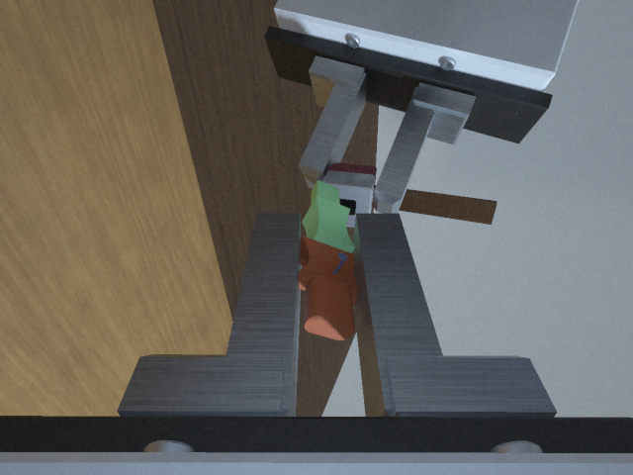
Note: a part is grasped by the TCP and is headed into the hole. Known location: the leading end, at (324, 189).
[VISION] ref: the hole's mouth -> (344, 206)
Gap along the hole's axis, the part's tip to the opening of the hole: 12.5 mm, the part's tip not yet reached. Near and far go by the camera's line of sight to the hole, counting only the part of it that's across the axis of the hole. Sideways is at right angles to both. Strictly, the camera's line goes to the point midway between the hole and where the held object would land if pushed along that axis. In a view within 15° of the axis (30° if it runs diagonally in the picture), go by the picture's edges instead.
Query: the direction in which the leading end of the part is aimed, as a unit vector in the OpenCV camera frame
[0.00, -0.64, 0.77]
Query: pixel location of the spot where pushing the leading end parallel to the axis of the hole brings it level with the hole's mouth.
(332, 175)
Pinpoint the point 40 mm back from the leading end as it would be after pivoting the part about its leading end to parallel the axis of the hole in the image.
(283, 267)
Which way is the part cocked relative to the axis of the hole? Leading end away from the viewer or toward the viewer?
Toward
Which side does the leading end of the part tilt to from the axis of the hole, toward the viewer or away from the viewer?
Toward
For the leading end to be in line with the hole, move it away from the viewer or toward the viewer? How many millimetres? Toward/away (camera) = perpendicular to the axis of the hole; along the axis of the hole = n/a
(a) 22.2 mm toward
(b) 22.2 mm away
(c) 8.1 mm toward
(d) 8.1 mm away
d
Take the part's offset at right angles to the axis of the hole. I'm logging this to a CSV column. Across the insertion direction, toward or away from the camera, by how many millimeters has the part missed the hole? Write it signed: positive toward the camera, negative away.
8.1
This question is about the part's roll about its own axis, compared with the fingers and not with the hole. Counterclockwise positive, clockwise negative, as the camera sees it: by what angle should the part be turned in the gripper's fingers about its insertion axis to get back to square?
25°
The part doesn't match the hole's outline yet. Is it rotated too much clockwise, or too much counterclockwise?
It's rotated too much clockwise.
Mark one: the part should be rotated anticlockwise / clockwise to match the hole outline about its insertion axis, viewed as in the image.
anticlockwise
